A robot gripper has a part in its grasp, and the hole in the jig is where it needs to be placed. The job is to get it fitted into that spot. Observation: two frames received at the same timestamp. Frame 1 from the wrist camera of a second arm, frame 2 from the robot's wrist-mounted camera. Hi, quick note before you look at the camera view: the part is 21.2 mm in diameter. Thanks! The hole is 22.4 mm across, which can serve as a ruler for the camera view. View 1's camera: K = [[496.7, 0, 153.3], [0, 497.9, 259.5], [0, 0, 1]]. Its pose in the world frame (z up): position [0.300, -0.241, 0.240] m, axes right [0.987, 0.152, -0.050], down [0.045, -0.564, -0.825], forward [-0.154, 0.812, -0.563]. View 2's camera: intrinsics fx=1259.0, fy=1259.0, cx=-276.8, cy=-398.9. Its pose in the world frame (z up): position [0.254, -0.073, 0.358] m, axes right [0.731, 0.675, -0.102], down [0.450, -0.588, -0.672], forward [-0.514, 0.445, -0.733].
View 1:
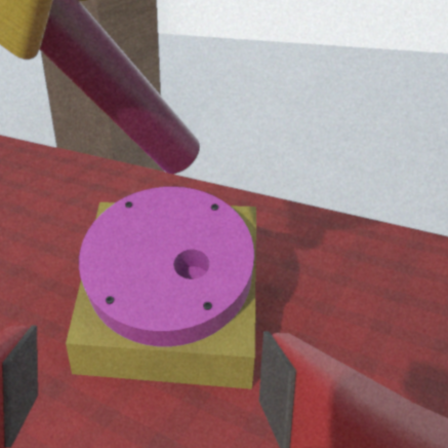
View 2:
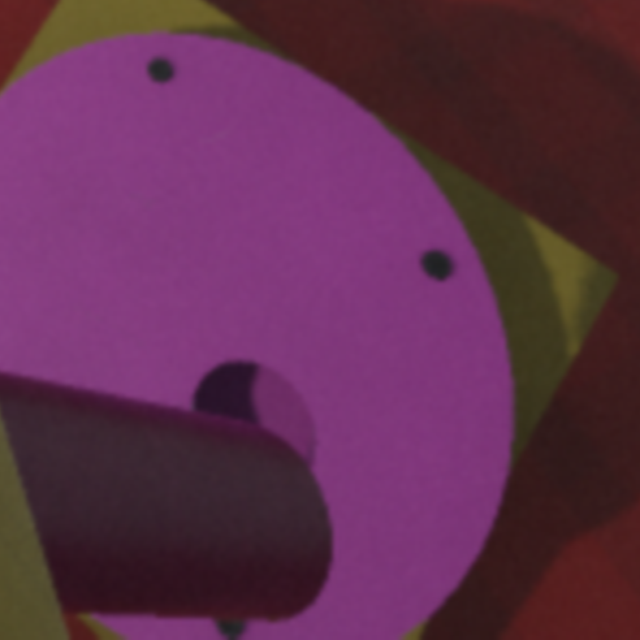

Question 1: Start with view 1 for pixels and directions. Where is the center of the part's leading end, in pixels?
x=180, y=154
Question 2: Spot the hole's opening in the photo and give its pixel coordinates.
x=191, y=264
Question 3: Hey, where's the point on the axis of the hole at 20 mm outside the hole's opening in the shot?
x=190, y=244
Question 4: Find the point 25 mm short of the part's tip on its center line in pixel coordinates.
x=149, y=122
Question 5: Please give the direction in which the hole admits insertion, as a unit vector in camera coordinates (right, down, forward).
[0.10, 0.56, 0.82]
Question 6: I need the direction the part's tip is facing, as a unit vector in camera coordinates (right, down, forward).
[0.56, 0.39, 0.73]
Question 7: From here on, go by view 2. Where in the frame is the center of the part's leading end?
x=251, y=517
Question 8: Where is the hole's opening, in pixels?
x=252, y=428
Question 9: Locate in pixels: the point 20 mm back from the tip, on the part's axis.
x=169, y=507
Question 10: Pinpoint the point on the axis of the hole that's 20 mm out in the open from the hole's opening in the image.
x=254, y=443
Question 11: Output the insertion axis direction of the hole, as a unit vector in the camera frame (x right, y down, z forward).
[0.34, 0.41, 0.84]
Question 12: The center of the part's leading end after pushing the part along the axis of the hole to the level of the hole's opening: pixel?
x=244, y=421
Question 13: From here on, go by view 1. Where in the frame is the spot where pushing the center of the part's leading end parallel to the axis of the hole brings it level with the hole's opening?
x=188, y=264
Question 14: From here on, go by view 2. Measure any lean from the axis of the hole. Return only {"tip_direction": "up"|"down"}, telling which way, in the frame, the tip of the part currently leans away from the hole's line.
{"tip_direction": "down"}
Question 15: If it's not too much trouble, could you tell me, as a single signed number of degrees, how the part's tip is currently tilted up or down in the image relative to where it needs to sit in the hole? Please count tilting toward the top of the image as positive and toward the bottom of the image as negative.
-10°
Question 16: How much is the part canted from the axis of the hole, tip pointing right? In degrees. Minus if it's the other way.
27
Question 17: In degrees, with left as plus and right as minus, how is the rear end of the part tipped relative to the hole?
+27°
